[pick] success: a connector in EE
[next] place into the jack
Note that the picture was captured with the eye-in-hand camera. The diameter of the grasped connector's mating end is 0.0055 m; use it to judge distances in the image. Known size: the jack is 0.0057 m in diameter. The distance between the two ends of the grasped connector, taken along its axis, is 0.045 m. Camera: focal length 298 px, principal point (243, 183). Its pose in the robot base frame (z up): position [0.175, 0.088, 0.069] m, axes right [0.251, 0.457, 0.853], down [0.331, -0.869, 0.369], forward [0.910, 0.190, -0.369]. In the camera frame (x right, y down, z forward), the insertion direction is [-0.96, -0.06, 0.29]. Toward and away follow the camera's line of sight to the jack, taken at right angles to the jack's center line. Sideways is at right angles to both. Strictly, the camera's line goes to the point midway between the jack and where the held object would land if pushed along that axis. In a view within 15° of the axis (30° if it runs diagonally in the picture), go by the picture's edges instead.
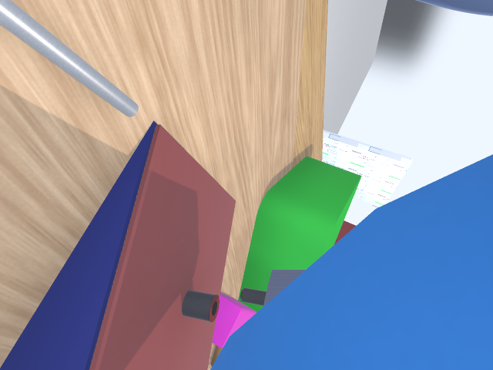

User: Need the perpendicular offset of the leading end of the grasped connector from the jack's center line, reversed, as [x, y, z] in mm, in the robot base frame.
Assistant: [-1.8, -6.6, 2.3]
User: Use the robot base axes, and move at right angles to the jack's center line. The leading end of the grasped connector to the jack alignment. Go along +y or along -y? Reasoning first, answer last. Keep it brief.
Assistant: Move down in the image ≈ 7.1 mm, along [-0.08, -0.94, 0.33]
Move farther from the camera ≈ -1.3 mm, along [1.00, -0.07, 0.03]
y: 7.1 × -0.94 + -1.3 × -0.07 = -6.6 mm
=> -y
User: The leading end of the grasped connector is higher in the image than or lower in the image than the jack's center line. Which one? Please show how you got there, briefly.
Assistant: Tip at (241, 294), jack at (214, 308)
Gap along the axis ≈ 10.0 mm
Pushed straight in, it lands at (219, 290)
Its miss has a component of 18.5 px up in the image
Scale that way ≈ 2.62 px/mm
Offset = 18.5 / 2.62 = 7.1 mm
=> higher
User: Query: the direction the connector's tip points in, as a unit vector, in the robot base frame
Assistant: [0.00, -0.33, -0.94]
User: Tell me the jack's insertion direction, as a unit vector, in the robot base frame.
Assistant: [0.00, -0.33, -0.94]
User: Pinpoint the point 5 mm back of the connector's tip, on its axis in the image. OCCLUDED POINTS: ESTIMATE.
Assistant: (253, 296)
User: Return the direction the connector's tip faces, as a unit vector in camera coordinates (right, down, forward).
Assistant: [-0.96, -0.06, 0.29]
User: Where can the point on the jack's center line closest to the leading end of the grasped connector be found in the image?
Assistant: (237, 312)
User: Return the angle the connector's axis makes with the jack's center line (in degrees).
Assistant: 0
